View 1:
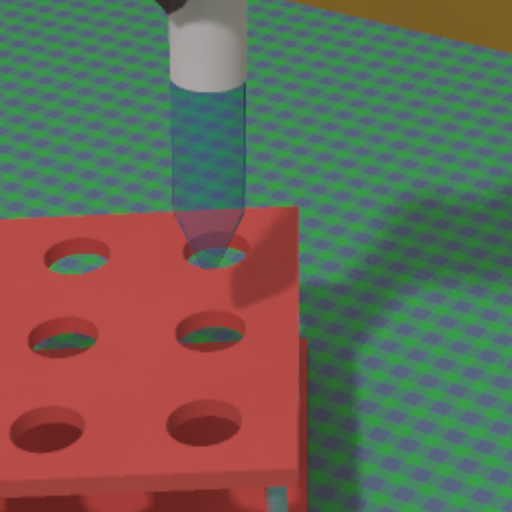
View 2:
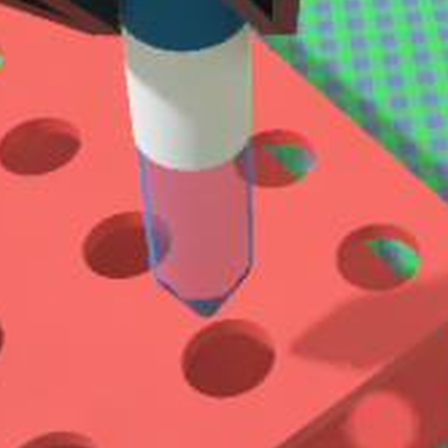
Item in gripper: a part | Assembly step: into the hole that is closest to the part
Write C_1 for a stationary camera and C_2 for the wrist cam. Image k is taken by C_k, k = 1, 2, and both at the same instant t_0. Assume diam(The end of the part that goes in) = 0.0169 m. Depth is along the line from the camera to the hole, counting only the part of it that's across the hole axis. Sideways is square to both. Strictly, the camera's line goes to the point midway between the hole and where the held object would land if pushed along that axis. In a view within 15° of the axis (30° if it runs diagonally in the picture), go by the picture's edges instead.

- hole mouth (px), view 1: [210, 330]
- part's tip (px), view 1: [209, 265]
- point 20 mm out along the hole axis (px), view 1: [203, 262]
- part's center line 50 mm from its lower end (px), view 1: [208, 70]
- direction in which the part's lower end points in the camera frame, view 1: [-0.03, 0.80, 0.60]
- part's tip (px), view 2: [206, 307]
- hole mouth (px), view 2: [228, 357]
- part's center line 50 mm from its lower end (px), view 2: [192, 120]
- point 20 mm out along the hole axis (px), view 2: [215, 296]
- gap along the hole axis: 20.9 mm
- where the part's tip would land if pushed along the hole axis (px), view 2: [220, 371]
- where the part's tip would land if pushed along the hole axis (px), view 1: [216, 337]

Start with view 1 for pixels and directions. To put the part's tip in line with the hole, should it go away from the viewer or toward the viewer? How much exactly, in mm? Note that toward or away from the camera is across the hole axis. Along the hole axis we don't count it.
away, 3.0 mm

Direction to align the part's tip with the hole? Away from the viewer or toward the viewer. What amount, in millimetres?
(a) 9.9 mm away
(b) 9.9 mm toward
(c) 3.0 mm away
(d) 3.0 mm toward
c

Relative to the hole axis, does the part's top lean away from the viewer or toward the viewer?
away

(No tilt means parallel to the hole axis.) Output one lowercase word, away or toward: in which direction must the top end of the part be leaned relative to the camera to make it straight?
toward

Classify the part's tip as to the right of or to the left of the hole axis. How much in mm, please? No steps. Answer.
right, 1.3 mm

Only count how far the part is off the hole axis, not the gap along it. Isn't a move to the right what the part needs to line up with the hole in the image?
No

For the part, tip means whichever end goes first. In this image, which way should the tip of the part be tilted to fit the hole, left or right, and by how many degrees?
Right, 5 degrees

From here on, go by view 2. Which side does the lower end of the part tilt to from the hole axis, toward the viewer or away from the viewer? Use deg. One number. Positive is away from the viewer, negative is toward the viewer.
3
